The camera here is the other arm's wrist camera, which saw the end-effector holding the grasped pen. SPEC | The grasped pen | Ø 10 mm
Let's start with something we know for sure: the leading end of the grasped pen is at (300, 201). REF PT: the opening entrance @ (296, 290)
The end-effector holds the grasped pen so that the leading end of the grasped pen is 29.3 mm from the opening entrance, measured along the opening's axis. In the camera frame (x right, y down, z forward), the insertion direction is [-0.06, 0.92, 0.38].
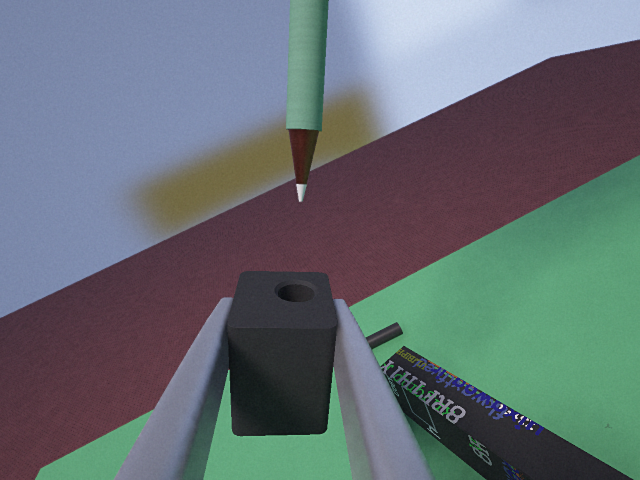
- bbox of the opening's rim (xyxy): [278, 281, 314, 300]
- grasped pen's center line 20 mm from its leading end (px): (303, 129)
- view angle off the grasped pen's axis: 83°
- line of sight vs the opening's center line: 60°
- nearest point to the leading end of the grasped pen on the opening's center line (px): (300, 201)
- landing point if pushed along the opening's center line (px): (296, 289)
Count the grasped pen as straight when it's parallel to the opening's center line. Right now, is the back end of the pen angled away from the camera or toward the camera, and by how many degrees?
Away from the camera, 10 degrees
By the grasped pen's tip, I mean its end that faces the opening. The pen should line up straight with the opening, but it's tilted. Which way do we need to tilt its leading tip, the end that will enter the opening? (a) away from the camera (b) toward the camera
a
